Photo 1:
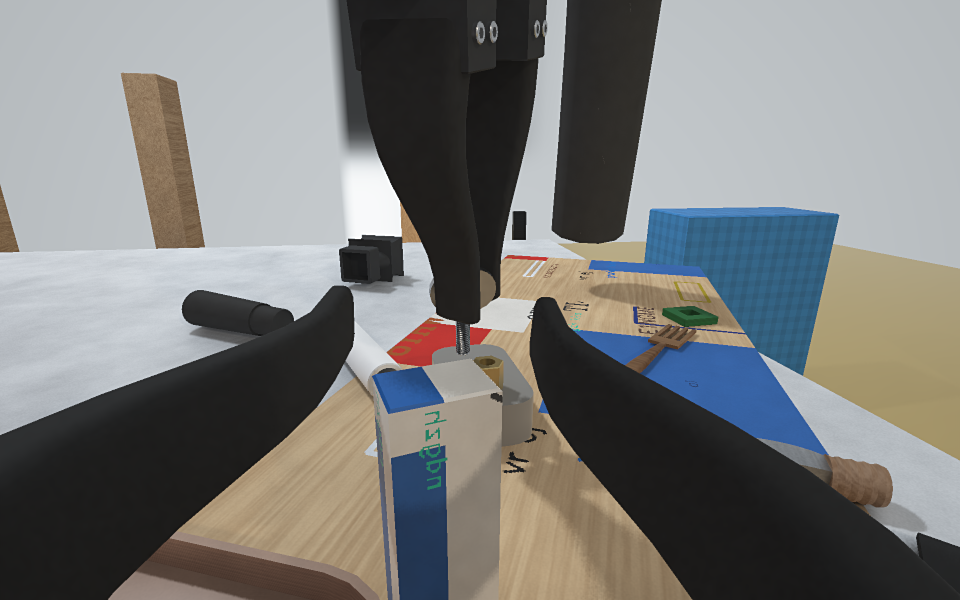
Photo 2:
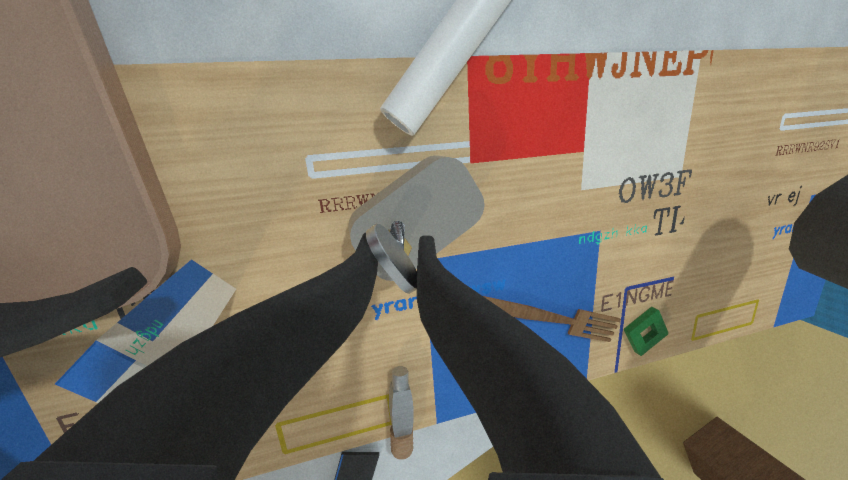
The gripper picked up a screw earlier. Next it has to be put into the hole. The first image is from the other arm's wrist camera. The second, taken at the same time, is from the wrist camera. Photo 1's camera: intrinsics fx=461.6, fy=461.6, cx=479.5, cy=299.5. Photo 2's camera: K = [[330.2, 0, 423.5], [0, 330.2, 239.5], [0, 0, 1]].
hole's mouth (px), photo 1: [487, 361]
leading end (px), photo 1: [463, 351]
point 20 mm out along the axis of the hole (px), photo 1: [487, 316]
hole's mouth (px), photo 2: [396, 250]
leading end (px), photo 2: [397, 226]
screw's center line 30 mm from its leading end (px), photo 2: [394, 257]
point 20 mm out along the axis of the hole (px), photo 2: [405, 266]
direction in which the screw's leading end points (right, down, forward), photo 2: [-0.04, -0.38, 0.92]
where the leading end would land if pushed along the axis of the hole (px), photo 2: [396, 225]
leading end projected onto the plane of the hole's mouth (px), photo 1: [463, 357]

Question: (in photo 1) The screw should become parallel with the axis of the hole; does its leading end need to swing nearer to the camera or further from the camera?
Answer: nearer

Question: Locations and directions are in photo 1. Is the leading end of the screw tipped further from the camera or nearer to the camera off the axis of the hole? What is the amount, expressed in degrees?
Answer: further, 14°

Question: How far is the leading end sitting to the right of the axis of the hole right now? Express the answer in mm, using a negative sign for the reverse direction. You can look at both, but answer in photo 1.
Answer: -10.2

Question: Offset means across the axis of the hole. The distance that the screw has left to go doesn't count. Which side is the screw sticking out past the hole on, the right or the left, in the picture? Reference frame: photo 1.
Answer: left

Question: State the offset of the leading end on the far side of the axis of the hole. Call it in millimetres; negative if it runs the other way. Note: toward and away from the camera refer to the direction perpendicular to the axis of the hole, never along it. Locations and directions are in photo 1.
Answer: 4.6

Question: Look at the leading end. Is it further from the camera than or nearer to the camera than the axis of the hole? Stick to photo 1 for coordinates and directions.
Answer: further

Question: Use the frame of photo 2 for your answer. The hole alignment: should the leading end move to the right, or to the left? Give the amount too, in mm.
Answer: left, 0.4 mm

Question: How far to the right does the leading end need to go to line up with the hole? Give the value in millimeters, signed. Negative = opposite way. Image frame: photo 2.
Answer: -0.4
